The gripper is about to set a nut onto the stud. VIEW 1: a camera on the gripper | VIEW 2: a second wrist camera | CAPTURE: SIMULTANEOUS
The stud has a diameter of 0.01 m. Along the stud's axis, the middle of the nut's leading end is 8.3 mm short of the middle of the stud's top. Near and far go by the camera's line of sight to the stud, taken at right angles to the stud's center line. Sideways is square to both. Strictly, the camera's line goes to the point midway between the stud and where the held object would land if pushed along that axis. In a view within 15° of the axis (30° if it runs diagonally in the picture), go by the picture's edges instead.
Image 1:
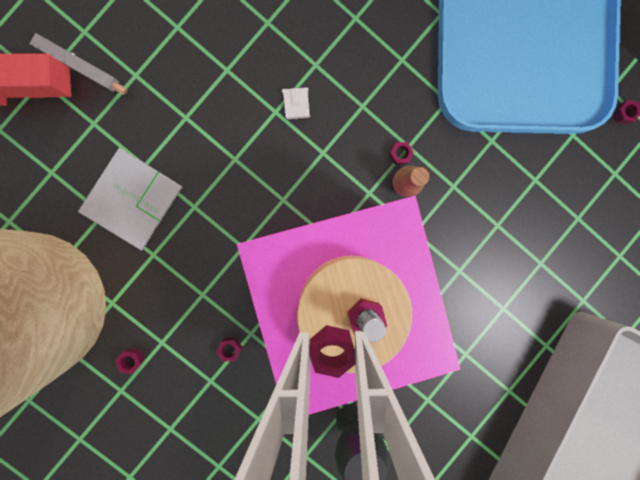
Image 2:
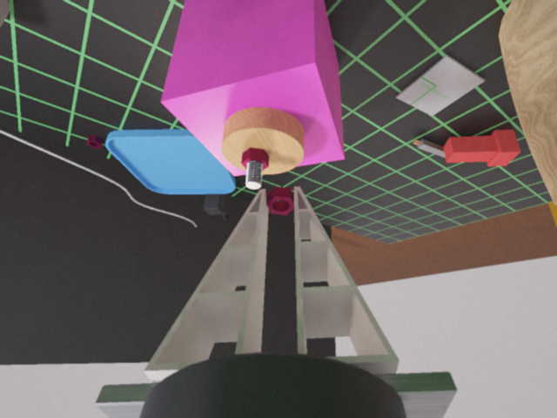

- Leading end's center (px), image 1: (332, 344)
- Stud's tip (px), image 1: (374, 330)
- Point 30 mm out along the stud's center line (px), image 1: (391, 357)
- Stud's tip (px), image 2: (253, 185)
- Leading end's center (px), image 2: (280, 195)
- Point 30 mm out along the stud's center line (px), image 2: (250, 229)
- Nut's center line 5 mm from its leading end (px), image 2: (280, 201)
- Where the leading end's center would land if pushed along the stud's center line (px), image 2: (281, 183)
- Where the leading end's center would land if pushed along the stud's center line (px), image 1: (330, 337)
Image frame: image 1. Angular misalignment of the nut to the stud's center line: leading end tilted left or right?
Right
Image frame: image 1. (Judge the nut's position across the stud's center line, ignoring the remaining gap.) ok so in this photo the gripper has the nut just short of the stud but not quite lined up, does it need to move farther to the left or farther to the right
farther to the right
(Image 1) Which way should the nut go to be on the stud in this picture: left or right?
right
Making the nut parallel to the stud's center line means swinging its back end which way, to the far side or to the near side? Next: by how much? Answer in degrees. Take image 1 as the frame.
Near side, 15°
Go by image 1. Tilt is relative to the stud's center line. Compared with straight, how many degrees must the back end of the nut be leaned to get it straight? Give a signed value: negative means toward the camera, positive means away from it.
-15°
